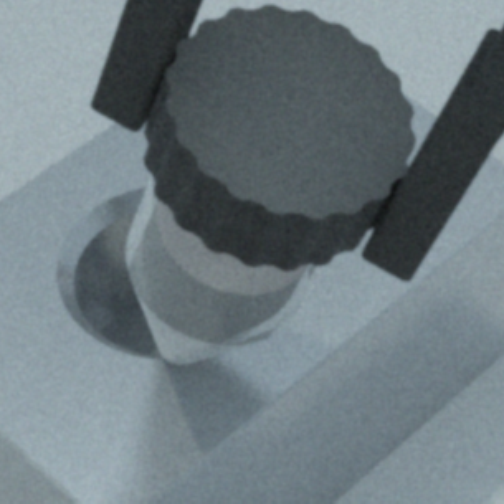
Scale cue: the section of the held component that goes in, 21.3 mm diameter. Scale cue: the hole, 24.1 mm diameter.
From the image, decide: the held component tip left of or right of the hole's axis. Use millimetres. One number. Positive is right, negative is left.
+1.0
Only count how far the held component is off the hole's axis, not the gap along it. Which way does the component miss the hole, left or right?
right
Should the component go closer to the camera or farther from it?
Farther
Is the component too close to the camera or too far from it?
Too close
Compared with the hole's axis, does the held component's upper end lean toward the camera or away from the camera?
toward
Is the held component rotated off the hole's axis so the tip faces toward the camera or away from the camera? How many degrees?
away, 8°
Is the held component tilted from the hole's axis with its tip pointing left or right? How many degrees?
left, 14°
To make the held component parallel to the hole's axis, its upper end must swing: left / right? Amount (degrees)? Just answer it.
left, 14°
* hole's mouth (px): (169, 269)
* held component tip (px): (179, 345)
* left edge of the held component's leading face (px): (157, 343)
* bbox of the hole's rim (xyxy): [73, 197, 265, 345]
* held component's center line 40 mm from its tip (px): (267, 160)
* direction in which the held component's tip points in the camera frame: [-0.30, 0.57, 0.76]
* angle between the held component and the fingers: 0°
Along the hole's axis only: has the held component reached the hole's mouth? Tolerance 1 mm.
yes
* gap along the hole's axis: 0.8 mm
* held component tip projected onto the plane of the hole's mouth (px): (179, 349)
